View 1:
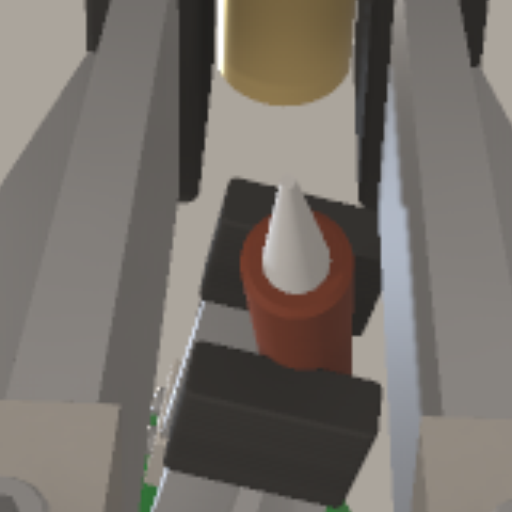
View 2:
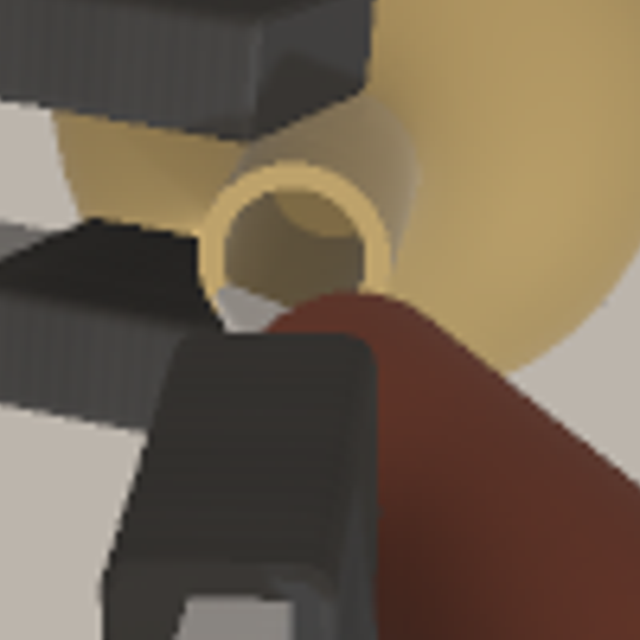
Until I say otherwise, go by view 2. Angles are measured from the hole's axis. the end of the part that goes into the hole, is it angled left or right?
left
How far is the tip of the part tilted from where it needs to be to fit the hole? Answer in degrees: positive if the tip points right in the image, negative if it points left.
-19°
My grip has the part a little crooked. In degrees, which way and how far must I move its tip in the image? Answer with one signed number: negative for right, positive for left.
-19°
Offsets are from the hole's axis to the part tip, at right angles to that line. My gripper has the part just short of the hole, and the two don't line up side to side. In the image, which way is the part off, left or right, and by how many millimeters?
Left, 2.5 mm
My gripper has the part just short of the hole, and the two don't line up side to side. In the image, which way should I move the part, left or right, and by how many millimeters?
Right, 2.5 mm
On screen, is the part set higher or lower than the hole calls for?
higher
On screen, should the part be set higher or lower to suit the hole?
lower
